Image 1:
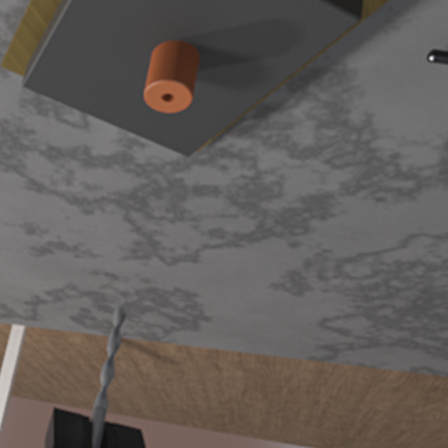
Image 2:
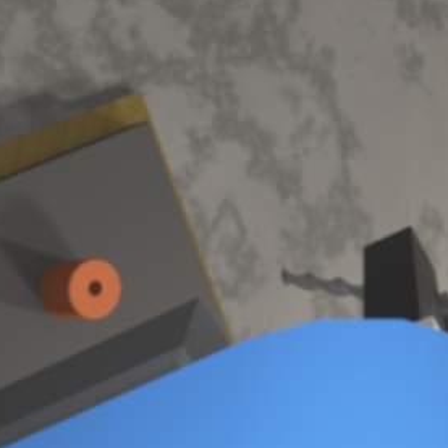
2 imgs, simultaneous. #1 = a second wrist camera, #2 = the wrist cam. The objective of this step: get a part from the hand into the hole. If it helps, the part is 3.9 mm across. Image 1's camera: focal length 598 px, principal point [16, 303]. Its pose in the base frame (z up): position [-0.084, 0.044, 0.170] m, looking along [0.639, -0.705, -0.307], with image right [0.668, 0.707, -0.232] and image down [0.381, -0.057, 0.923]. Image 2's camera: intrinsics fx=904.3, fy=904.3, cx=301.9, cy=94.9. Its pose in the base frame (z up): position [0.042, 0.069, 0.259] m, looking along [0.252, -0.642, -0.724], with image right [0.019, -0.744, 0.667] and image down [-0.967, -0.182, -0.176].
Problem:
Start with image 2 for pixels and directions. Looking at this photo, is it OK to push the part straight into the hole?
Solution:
No. Swing the part's tail end 8° toward the top of the picture and 5° further from the camera, pivoting on its leading end. Shift the part 1 mm toward the bottom of the picture and 3 mm nearer to the camera. Then guide it straight in.
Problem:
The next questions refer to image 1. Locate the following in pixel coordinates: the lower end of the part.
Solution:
[121, 309]
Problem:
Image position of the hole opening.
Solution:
[167, 97]
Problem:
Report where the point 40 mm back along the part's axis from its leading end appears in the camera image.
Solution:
[94, 435]
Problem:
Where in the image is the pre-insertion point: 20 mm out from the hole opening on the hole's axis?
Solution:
[158, 148]
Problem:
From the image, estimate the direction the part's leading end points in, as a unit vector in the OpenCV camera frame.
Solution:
[0.26, -0.85, 0.45]
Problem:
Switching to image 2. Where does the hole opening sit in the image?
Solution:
[95, 288]
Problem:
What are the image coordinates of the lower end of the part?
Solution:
[285, 276]
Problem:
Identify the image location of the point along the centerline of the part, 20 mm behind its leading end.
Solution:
[343, 287]
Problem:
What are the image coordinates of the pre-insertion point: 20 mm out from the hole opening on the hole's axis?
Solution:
[134, 286]
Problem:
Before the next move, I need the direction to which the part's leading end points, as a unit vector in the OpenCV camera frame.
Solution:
[-0.60, 0.05, 0.80]
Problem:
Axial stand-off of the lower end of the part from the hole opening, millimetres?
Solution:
76 mm
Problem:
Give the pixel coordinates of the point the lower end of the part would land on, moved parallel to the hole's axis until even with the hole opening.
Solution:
[105, 285]
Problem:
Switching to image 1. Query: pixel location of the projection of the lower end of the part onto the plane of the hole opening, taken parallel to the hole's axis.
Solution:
[161, 102]
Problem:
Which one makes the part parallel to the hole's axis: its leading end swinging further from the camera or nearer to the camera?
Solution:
nearer
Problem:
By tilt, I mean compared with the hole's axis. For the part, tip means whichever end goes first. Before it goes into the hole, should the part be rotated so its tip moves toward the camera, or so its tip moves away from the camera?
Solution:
It should be rotated so its tip moves toward the camera.
